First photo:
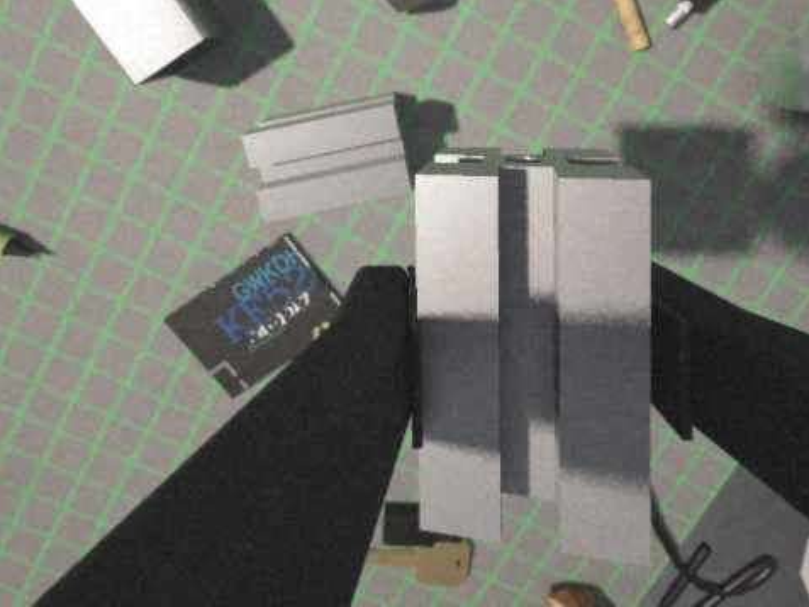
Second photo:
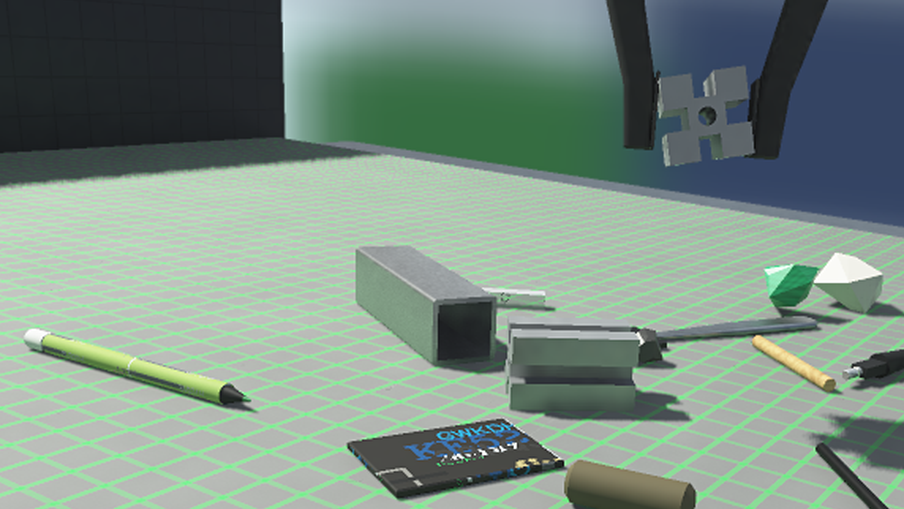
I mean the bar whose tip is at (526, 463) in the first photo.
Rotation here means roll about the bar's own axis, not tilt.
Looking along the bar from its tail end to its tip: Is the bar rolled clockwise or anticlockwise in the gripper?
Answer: clockwise
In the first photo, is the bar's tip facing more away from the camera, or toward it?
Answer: away
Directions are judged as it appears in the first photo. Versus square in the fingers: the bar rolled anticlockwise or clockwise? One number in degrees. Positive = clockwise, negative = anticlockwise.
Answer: 12
